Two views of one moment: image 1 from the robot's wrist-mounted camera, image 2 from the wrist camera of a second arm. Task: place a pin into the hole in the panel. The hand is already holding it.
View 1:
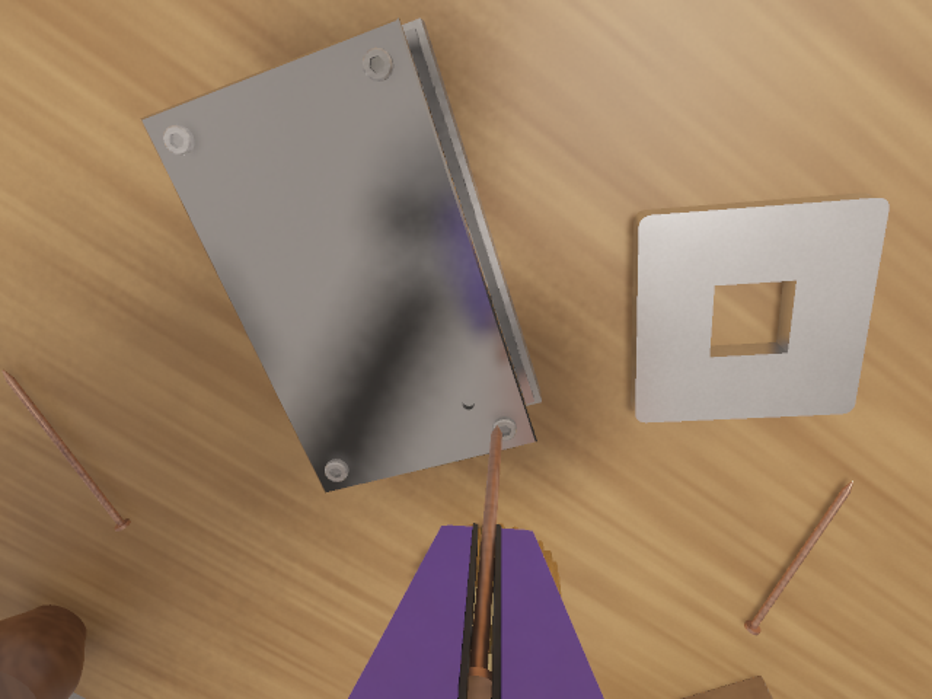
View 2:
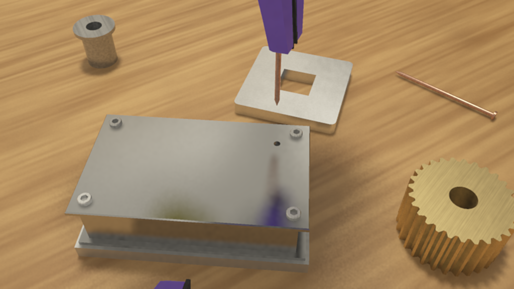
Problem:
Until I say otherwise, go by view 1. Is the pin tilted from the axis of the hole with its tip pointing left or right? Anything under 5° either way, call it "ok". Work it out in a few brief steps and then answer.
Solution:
Tip at (497, 426)
50 mm back along its center line: (478, 663)
If it were straight, that would be at (486, 666)
The difference has a component of 7.8 px left
At about 9.5 px/mm, that's 7.8 / 9.5 = 0.8 mm
Its back end leans asin(0.8 / 50) = 1° that way, so its tip points right
Answer: ok
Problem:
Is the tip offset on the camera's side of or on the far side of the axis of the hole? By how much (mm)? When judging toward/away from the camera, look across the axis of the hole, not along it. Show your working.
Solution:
View 1: tip at (497, 426), hole at (468, 404)
View 2: tip at (276, 105), hole at (277, 143)
Let g be the gap along the axis, d the offset away from view 1's camera, and s the offset to the right in view 1
s ≈ 5.9 mm
In view 1 it looks 3.2 mm out along the axis: 0.48 g + 0.88 d - 0.04 s = 3.2
In view 2 it looks 14.2 mm out along the axis: 0.69 g - 0.29 d + 0.66 s = 14.2
Solving: g = 13.5 mm, d = -3.5 mm
Answer: 3.5 mm to the camera's side
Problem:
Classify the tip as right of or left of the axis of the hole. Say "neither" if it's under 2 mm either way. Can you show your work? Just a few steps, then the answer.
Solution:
Tip at (497, 426), hole at (468, 404)
Gap along the axis ≈ 13.5 mm
Pushed straight in, it lands at (498, 392)
Its miss has a component of 29.3 px right
Scale that way ≈ 4.94 px/mm
Offset = 29.3 / 4.94 = 5.9 mm
Answer: Right
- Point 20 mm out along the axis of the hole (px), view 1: (460, 458)
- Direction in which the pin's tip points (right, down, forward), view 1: [0.09, -0.39, 0.92]
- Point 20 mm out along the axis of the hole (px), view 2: (279, 104)
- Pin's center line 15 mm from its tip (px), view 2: (277, 73)
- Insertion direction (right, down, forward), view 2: [0.00, 0.69, 0.73]
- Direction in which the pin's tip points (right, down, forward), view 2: [0.01, 0.68, 0.73]
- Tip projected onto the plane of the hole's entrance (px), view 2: (275, 131)
